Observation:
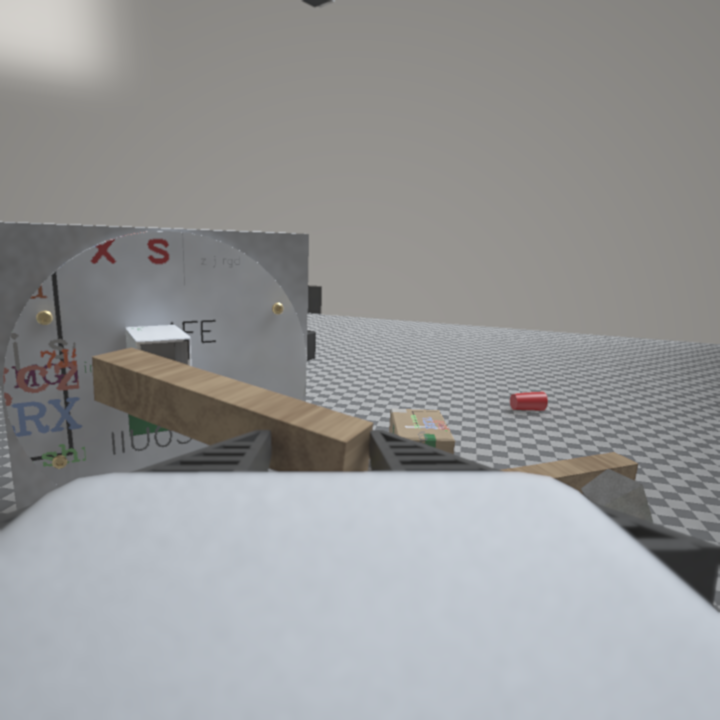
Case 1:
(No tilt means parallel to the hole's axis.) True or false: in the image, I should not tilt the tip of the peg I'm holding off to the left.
True

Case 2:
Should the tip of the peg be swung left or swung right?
It should be swung right.

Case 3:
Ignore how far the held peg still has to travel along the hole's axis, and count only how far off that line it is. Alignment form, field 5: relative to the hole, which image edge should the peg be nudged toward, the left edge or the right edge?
Right edge

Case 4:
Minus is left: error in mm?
-19.1 mm

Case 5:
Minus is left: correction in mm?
19.1 mm

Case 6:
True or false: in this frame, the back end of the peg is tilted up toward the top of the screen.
False

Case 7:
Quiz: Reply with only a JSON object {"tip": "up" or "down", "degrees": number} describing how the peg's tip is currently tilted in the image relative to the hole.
{"tip": "up", "degrees": 6}

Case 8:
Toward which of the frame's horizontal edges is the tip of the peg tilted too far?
Toward the top edge
